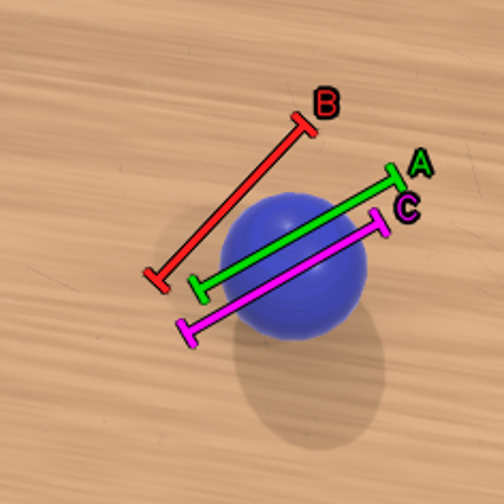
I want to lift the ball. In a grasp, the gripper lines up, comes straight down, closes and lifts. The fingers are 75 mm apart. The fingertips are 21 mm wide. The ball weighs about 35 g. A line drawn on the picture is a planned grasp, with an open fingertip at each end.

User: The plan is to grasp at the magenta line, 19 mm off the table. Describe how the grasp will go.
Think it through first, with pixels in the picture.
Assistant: Open fingertips: (186, 333) and (379, 222)
Way in: clear.
The fingers overlap it by 30 mm from their tips.
Width at the pads: 47 mm
Once gripped, the pads press on it head-on.
Weight: about 35 g
Center of mass: (293, 266), 1 mm horizontally from the middle of where it's gripped
The pads can hold that.
Answer: It's held firmly, and lifts cleanly.
